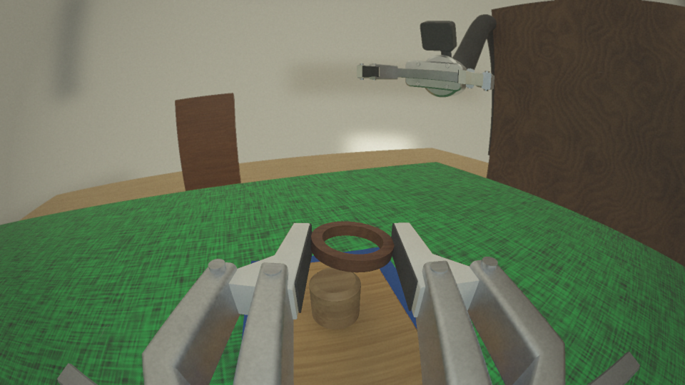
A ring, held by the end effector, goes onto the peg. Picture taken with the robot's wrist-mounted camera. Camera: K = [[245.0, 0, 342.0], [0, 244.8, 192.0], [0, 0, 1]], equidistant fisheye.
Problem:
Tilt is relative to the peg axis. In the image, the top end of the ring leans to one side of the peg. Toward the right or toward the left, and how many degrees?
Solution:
Toward the right, 6°
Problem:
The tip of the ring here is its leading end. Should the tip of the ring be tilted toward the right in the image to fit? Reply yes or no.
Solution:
yes
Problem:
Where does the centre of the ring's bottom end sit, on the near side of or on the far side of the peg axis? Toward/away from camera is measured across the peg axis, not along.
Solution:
Far side
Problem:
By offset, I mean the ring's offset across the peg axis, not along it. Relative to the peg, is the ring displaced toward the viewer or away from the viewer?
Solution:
Away from the viewer
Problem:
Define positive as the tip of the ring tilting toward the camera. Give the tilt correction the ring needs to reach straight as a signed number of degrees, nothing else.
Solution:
-3
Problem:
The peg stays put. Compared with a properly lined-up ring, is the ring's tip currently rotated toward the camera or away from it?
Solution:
The tip is rotated 3° toward the camera.
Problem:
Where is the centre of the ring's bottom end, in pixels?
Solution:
(351, 249)
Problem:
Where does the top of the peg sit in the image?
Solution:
(334, 279)
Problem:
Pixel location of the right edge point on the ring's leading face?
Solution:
(391, 252)
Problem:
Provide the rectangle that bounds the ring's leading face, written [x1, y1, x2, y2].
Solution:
[310, 231, 391, 273]
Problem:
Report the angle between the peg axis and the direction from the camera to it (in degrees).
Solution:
50
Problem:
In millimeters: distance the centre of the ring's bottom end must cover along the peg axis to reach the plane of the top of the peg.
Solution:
10 mm
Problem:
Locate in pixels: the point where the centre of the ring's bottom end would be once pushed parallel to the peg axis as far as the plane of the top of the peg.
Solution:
(351, 272)
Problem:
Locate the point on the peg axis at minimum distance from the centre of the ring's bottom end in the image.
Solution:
(334, 255)
